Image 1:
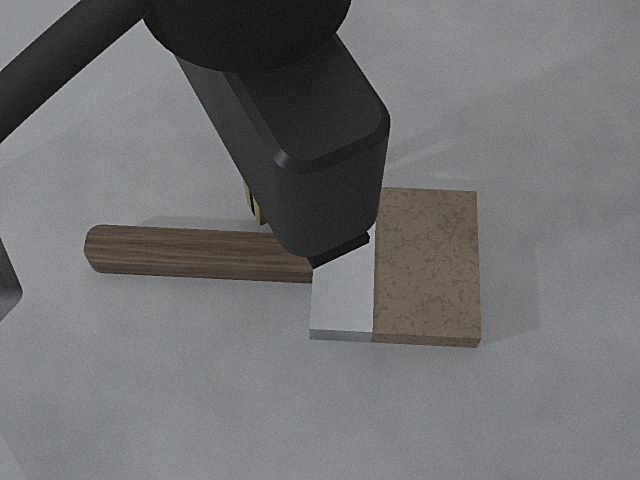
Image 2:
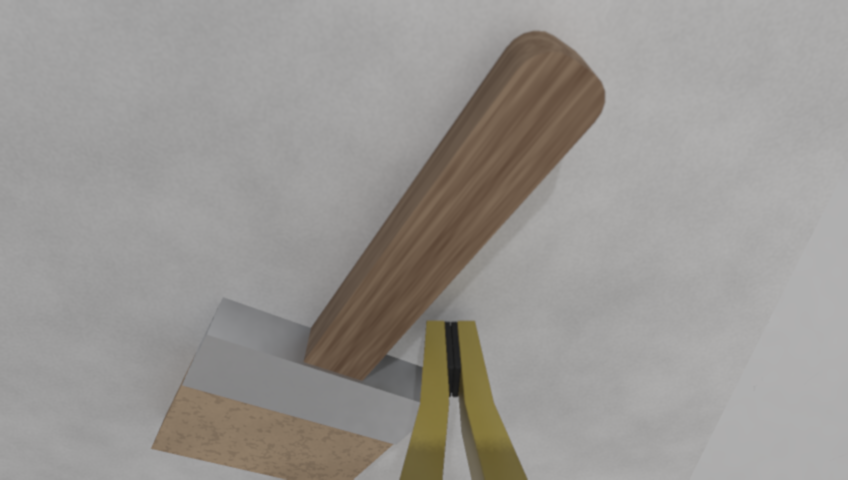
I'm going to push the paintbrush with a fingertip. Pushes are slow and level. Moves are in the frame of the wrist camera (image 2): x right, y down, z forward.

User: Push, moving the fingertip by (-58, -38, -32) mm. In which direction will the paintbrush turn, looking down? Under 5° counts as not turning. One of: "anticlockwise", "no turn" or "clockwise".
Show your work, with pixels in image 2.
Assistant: The push goes from (449, 336) to (185, 193).
In image 2, it goes mostly left.
The center of mass is at (324, 369).
The push's line passes above the center of mass.
Pushing left, above the center of mass, turns it counterclockwise.
Answer: anticlockwise

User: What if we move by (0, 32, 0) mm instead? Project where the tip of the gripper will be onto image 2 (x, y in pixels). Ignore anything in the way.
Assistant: (449, 450)

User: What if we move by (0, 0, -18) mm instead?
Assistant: (453, 351)
